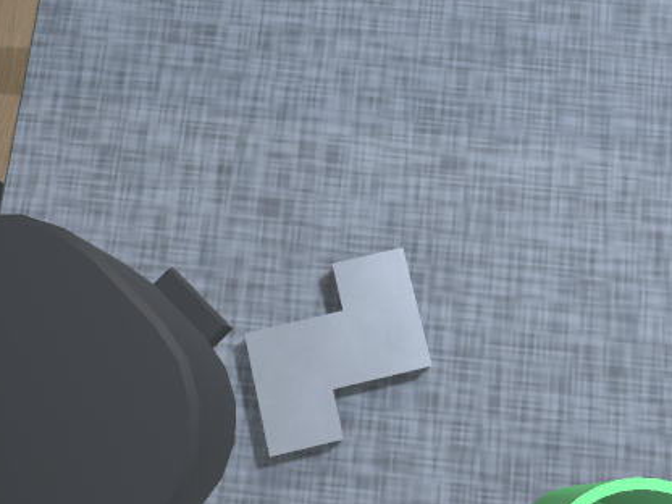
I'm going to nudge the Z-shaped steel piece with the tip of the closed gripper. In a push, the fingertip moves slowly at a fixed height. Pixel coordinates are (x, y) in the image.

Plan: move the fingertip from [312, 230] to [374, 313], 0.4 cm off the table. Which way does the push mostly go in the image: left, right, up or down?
down

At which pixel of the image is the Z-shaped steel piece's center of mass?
[338, 350]

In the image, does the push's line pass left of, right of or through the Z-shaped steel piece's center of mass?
Right of it

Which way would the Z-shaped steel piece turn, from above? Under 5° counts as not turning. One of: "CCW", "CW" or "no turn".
CW
